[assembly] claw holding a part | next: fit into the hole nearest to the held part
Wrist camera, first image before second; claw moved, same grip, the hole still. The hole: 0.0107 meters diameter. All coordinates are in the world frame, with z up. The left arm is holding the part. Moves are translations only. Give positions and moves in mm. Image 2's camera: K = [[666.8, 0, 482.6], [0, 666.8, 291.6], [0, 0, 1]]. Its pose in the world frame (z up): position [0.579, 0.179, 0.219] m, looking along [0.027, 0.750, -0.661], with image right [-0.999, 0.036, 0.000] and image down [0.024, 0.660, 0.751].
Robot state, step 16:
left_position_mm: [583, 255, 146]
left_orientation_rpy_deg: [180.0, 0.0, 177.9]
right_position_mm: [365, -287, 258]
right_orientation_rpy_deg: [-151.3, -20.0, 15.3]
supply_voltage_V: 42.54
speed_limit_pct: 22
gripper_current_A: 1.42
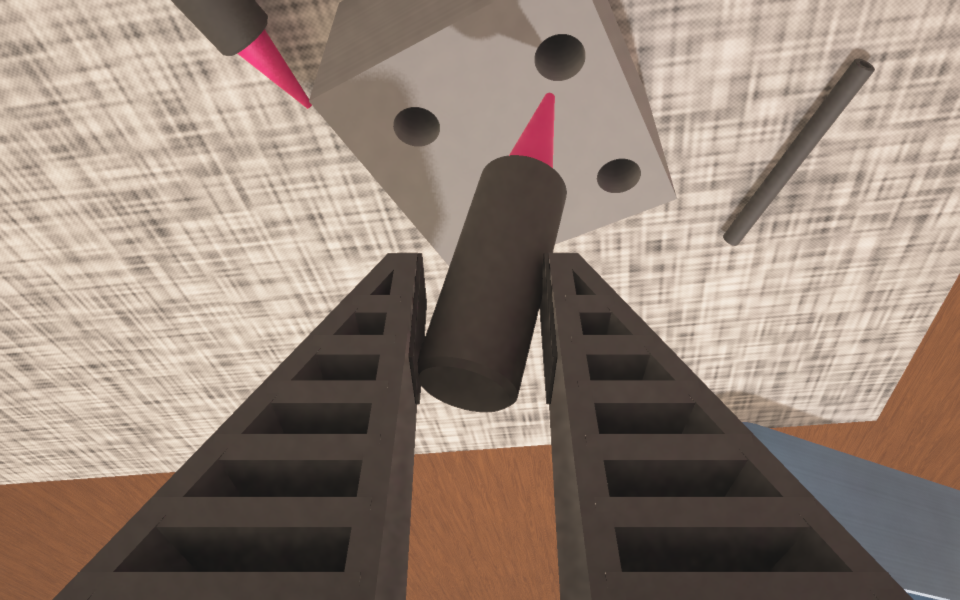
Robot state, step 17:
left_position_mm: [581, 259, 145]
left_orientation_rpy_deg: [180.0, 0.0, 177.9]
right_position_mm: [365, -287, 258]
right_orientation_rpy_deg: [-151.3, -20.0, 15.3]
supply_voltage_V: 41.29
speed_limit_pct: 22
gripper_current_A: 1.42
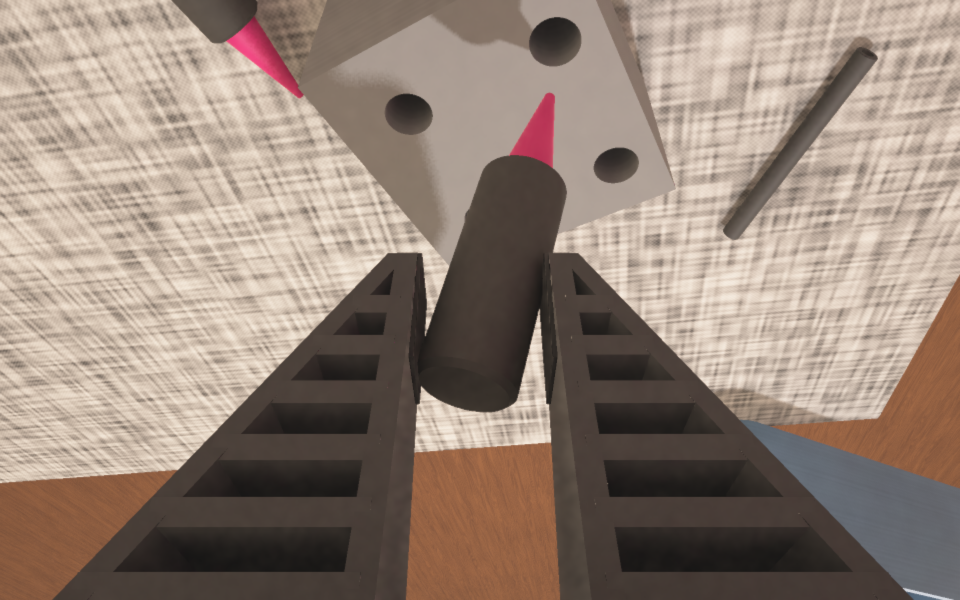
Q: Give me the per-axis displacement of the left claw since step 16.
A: [-2, 4, -1]

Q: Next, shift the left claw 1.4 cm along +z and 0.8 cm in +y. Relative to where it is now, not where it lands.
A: [0, 8, 14]
